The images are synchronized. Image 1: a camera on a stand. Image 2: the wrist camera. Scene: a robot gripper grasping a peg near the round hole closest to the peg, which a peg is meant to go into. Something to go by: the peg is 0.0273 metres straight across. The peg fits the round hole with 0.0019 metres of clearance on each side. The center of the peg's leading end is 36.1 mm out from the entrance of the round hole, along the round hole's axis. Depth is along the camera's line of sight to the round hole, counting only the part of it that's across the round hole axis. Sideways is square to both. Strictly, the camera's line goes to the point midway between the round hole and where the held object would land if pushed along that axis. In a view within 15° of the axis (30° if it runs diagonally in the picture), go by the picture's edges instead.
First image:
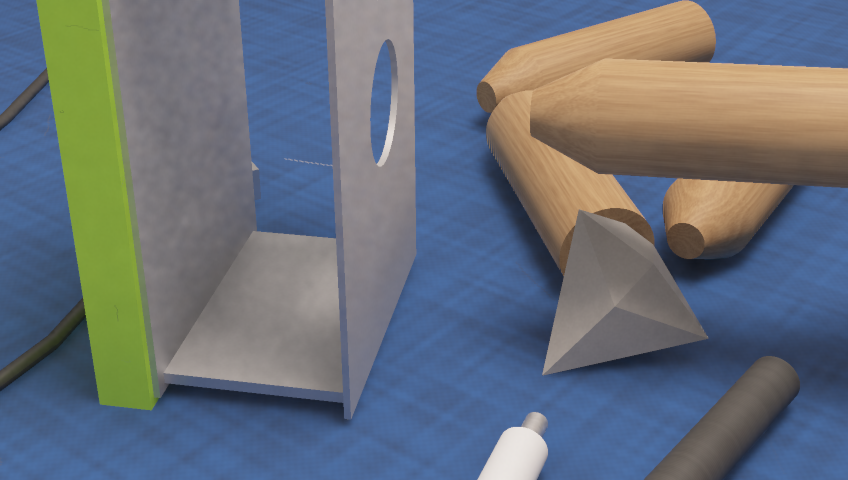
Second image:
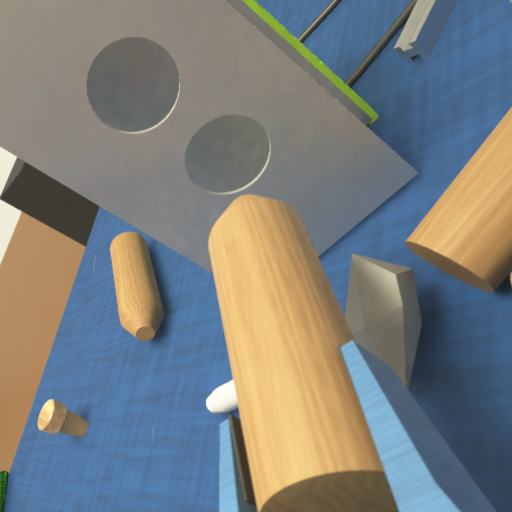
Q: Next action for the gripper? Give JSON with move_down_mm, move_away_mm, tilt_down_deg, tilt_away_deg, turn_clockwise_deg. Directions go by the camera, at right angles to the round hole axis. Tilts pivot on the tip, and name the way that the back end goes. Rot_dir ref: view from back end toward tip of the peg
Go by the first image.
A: {"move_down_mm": 0.2, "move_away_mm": -0.5, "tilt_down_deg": 1, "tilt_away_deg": 1, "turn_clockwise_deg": 0}
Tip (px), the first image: [532, 113]
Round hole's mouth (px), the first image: [384, 103]
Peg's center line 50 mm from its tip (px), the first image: [747, 123]
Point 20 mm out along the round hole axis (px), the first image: [465, 108]
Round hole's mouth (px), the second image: [227, 157]
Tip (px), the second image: [246, 210]
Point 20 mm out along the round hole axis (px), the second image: [236, 185]
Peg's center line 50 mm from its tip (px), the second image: [279, 319]
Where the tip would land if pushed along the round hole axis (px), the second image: [228, 156]
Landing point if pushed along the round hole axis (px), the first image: [385, 102]
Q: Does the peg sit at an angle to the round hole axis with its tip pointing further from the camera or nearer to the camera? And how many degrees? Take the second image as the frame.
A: Further, 1 degree
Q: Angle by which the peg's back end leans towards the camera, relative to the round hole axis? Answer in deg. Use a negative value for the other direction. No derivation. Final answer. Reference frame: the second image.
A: 1
